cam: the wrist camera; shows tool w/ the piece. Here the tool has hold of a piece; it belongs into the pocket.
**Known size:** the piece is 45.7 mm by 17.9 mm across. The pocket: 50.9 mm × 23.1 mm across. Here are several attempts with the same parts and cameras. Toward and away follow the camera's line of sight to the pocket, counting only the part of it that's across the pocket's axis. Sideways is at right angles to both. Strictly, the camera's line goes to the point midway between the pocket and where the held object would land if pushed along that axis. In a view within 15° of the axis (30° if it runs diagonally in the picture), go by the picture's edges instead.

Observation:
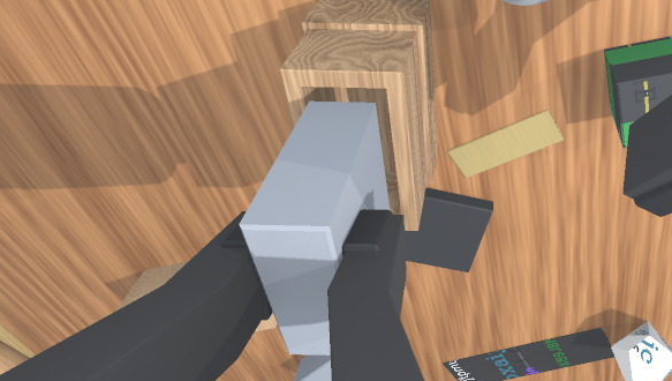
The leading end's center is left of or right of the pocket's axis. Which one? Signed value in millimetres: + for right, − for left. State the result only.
0.0

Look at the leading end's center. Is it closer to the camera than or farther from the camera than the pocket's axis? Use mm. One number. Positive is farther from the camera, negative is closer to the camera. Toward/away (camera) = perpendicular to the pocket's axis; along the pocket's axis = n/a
0.0

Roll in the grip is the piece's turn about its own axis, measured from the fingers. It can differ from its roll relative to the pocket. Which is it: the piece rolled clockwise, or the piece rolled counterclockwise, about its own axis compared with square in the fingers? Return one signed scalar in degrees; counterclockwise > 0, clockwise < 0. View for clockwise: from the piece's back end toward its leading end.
0

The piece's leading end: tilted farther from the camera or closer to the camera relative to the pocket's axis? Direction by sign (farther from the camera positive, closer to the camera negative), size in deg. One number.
0

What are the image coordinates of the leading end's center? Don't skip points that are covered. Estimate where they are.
(354, 165)

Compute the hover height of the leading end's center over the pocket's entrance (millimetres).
2.4 mm

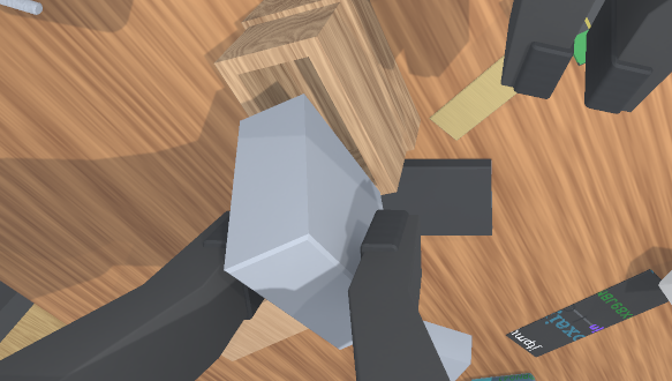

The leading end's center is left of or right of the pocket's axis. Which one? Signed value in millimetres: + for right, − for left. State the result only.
+4.5

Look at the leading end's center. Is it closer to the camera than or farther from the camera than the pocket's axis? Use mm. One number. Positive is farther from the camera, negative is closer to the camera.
-5.5

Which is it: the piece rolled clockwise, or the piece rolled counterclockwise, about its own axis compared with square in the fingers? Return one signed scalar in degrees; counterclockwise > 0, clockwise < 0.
+18

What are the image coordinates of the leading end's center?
(317, 158)

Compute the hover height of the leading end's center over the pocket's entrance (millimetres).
15.4 mm

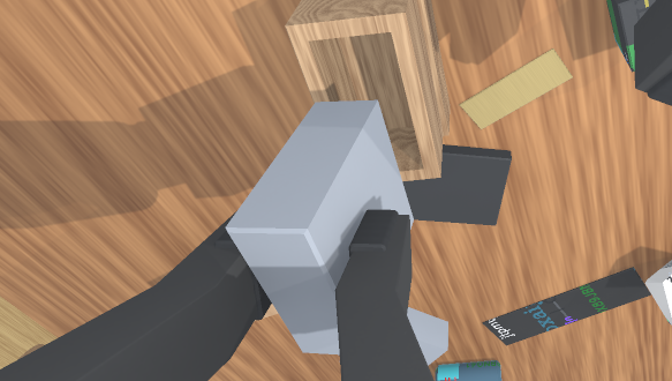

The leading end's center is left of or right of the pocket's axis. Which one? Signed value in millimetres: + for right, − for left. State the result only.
+2.9

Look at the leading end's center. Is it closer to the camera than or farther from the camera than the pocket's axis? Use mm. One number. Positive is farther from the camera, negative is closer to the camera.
+8.9

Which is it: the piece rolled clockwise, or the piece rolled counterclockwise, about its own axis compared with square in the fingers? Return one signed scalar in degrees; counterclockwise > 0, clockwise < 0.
+8

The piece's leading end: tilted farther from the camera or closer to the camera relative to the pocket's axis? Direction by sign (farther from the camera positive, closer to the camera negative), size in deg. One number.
-3

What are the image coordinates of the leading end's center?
(369, 163)

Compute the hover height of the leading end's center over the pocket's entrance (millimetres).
13.7 mm

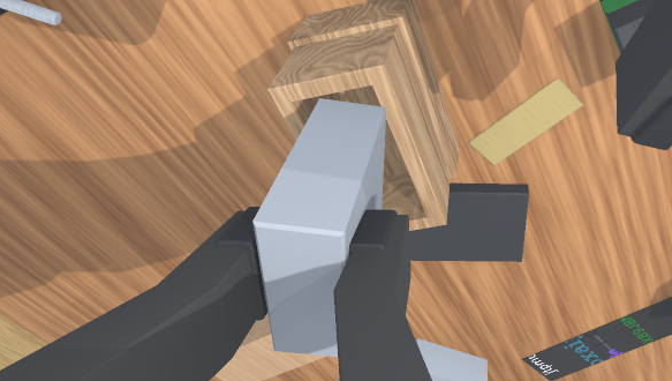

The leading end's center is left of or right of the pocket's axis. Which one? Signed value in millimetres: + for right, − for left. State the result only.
-3.2

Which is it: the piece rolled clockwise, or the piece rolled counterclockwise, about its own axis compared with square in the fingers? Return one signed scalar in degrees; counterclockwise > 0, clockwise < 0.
-8

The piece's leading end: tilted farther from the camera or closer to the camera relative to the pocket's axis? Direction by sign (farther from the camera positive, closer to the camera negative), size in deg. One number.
-1

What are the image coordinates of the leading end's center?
(353, 165)

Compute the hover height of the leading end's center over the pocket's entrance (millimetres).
0.6 mm

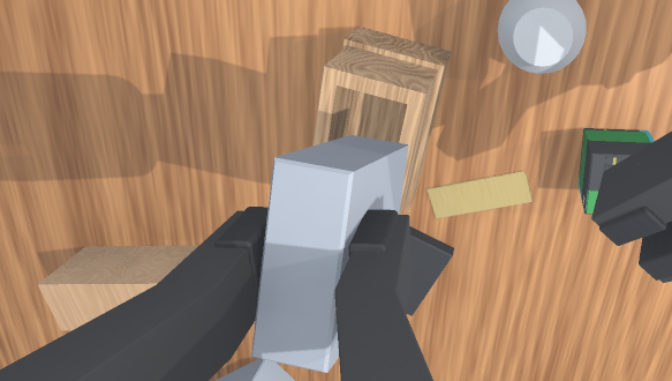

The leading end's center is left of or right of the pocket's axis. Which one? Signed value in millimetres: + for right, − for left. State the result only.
+10.7

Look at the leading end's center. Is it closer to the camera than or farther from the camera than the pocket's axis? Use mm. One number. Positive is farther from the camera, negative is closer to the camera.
+1.5

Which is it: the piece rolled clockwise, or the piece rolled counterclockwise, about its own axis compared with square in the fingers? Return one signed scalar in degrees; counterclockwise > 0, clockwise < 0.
-8

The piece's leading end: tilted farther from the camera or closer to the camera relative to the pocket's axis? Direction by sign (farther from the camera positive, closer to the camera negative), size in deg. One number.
+15

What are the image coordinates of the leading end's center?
(370, 212)

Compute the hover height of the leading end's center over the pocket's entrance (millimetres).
19.5 mm

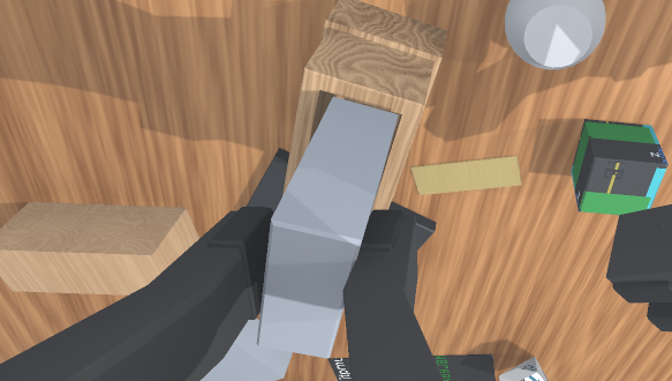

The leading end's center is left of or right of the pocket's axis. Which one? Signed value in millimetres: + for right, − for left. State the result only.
+1.9

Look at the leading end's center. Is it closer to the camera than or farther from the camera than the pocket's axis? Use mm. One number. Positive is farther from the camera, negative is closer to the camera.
-4.1

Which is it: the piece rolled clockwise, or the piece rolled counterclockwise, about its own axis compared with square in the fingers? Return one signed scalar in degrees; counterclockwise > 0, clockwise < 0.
-18

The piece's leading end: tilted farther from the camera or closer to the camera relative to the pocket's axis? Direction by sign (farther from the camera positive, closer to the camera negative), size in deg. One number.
0

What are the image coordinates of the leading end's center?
(352, 165)

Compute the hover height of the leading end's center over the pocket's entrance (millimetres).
2.0 mm

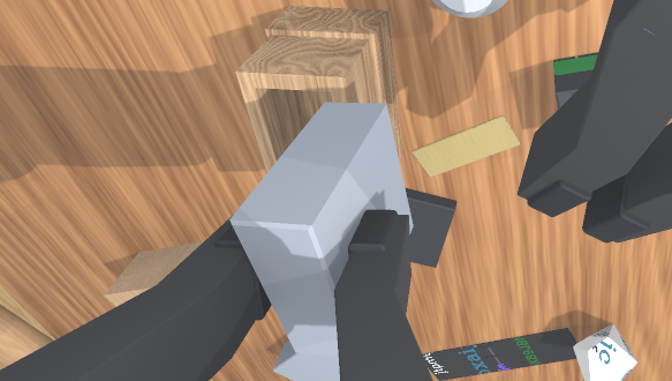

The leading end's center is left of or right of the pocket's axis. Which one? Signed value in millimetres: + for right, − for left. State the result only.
+18.9

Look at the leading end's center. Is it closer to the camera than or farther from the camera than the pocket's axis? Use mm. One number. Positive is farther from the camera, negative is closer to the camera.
-18.9

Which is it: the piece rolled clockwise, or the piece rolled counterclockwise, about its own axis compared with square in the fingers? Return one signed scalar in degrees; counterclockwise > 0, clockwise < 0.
+5

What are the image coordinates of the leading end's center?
(373, 167)

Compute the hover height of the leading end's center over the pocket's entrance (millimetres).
12.4 mm
